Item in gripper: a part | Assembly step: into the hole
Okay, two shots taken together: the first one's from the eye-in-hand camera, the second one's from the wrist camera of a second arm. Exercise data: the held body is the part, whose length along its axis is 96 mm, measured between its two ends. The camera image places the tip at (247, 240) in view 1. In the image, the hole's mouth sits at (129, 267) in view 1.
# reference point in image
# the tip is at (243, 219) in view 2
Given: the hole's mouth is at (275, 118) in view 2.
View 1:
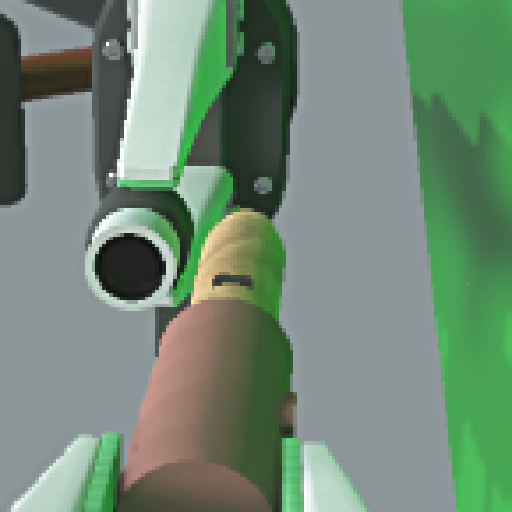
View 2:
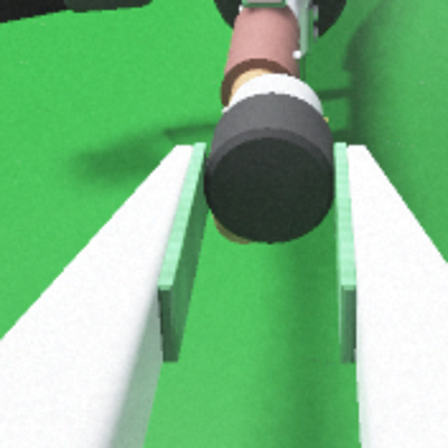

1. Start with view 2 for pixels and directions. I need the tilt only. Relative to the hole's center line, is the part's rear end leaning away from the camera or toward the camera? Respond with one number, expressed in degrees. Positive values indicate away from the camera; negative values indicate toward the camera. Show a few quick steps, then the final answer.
Tip at (243, 219)
50 mm back along its center line: (258, 97)
If it were straight, that would be at (259, 101)
The difference has a component of 3.7 px toward the camera
At about 4.07 px/mm, that's 3.7 / 4.07 = 0.9 mm
Its rear end leans asin(0.9 / 50) = 1° that way, so its tip points away from the camera
Final answer: -1

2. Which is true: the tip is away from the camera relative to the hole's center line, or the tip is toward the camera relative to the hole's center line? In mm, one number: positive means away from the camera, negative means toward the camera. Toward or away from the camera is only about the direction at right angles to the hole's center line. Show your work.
View 2: tip at (243, 219), hole at (275, 118)
View 1: tip at (247, 240), hole at (129, 267)
Let g be the gap along the axis, d the offset away from view 2's camera, and s the offset to the right in view 2
s ≈ -3.4 mm
In view 2 it looks -18.0 mm out along the axis: 0.43 g - 0.9 d - 0.02 s = -18.0
In view 1 it looks 16.9 mm across the axis (right is positive): 0.89 d + 0.45 s = 16.9
Solving: g = 1.3 mm, d = 20.7 mm
Final answer: +20.7

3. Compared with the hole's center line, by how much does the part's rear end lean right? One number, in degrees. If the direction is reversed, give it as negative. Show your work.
Tip at (243, 219)
50 mm back along its center line: (258, 97)
If it were straight, that would be at (259, 101)
The difference has a component of 1.1 px left
At about 4.46 px/mm, that's 1.1 / 4.46 = 0.2 mm
Its rear end leans asin(0.2 / 50) = 0° that way
Final answer: 0

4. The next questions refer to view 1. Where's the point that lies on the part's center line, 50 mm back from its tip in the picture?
(226, 355)

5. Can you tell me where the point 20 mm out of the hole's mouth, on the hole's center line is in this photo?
(114, 309)

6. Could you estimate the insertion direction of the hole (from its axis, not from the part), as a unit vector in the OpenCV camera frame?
[0.06, -0.37, 0.93]

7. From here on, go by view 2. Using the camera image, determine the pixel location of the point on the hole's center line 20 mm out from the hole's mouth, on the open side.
(279, 71)

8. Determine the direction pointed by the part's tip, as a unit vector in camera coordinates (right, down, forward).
[0.00, 0.40, -0.92]

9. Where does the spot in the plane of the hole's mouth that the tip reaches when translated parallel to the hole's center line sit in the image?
(243, 223)

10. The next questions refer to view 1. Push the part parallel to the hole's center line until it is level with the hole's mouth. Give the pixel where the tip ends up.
(247, 237)
